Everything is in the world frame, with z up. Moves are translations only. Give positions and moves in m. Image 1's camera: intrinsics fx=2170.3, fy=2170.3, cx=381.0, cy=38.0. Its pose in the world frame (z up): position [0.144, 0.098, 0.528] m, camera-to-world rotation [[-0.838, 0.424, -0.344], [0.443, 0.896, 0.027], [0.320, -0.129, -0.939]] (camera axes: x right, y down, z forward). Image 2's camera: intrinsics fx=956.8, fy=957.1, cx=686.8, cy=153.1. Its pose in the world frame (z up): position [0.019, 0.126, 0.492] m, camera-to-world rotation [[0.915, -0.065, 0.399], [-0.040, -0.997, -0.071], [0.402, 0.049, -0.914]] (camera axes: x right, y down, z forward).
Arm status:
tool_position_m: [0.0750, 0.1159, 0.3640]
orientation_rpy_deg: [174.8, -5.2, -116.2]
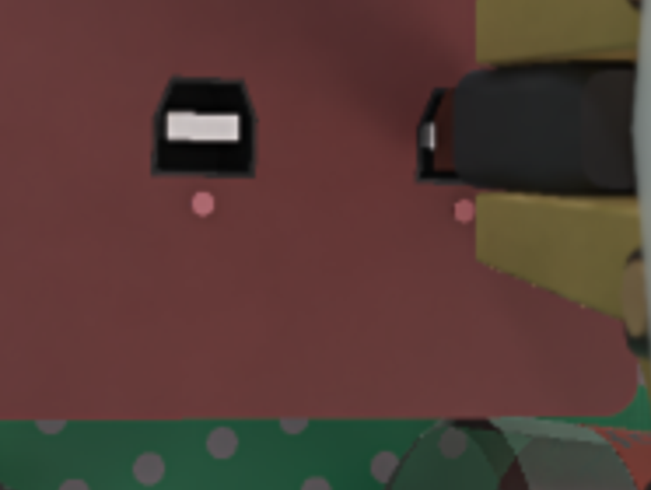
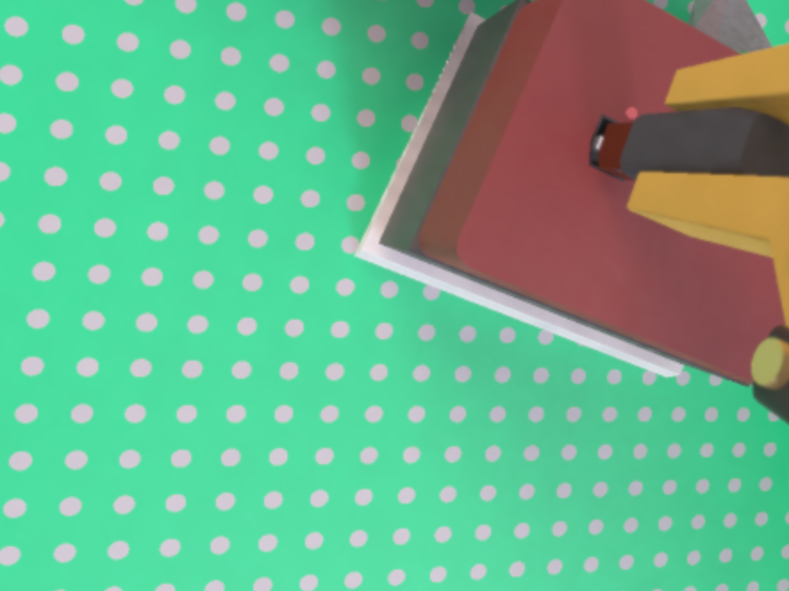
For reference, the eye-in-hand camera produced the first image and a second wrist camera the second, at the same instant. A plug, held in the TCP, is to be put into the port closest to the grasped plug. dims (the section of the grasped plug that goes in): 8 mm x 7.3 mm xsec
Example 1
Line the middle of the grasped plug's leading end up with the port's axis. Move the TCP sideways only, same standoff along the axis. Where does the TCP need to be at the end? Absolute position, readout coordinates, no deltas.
[0.0754, 0.1166, 0.3639]
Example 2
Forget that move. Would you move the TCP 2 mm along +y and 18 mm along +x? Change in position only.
[0.0180, 0.0020, 0.0000]
